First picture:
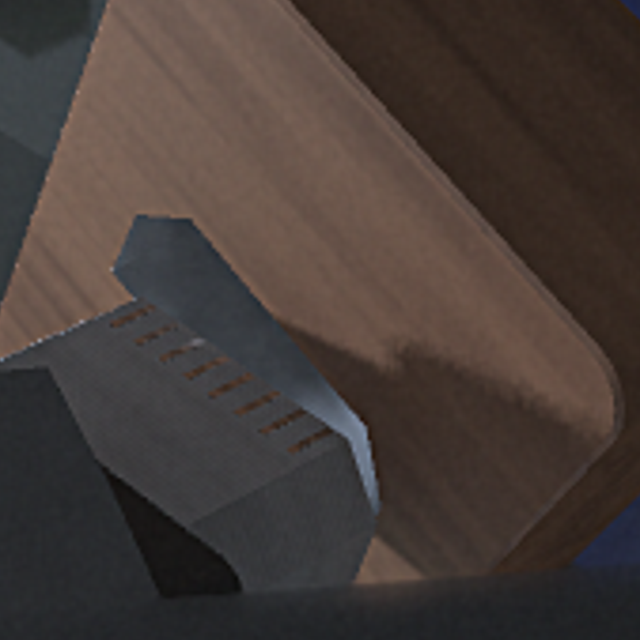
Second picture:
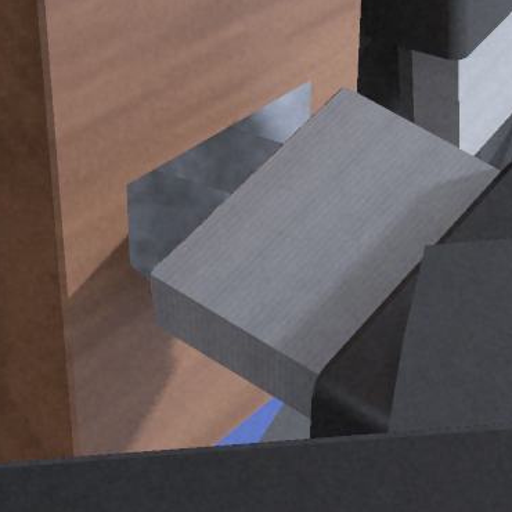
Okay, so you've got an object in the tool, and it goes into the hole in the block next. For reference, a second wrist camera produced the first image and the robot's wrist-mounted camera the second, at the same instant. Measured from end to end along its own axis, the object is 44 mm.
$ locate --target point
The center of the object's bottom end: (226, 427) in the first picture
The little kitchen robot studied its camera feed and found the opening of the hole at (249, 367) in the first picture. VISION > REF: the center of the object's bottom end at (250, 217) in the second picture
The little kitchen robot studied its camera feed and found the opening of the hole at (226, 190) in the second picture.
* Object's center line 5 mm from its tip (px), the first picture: (167, 456)
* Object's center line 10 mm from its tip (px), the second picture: (362, 282)
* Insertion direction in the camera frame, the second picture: [-0.88, -0.33, 0.35]
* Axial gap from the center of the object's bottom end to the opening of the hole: 4 mm
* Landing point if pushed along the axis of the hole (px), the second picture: (206, 203)
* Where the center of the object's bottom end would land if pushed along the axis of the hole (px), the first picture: (276, 398)

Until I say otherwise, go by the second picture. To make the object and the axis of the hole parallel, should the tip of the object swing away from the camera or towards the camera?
Away

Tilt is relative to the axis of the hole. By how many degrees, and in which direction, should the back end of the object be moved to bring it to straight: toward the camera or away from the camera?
5°, toward the camera

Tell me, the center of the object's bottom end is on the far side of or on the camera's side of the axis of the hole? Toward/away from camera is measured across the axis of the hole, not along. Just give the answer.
Camera's side

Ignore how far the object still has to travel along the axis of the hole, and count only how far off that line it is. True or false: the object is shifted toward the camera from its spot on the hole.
True

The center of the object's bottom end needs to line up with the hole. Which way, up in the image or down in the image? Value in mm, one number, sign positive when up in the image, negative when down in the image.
1

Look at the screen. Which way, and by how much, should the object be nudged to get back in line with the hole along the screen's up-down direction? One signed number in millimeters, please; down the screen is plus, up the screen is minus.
-1 mm

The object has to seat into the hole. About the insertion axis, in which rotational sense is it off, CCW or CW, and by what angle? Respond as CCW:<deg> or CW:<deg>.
CCW:18

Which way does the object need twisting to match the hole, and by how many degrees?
Clockwise, 18°

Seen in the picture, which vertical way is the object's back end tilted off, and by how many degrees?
Down, 11°

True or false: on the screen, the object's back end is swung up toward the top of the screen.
False

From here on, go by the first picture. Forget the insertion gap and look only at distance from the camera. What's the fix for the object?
Move it away from the camera.

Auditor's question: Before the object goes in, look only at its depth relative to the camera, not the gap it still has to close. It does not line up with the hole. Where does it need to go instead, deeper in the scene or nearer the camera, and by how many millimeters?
Deeper in the scene, 1 mm
